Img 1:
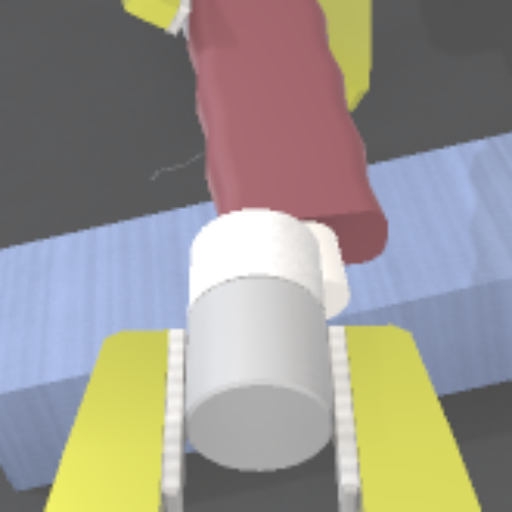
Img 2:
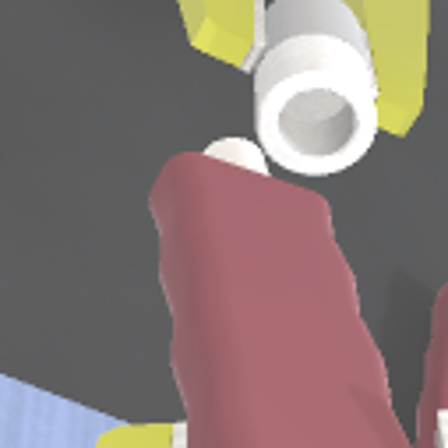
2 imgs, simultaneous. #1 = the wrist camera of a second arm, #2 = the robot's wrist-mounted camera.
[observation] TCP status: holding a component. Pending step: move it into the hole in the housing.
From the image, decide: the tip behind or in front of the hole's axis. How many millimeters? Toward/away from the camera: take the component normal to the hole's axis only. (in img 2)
behind, 5 mm
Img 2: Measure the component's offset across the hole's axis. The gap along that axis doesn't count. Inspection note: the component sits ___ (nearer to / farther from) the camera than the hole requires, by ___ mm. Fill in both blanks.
Farther from, 5 mm
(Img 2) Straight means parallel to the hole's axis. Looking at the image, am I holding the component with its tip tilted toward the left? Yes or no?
Yes
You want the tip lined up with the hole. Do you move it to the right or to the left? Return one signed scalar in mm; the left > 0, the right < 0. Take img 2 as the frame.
-11
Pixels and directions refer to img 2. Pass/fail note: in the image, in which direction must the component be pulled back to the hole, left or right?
Right
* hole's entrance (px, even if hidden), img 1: (255, 253)
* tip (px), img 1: (316, 302)
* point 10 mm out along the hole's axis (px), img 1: (254, 194)
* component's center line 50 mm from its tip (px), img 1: (259, 45)
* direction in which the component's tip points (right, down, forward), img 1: [0.13, 0.66, -0.74]
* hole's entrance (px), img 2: (316, 125)
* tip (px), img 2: (230, 165)
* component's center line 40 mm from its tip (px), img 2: (283, 378)
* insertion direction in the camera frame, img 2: [-0.02, -0.53, 0.85]
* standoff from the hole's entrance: 1 mm
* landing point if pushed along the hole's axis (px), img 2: (230, 162)
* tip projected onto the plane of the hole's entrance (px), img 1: (316, 306)
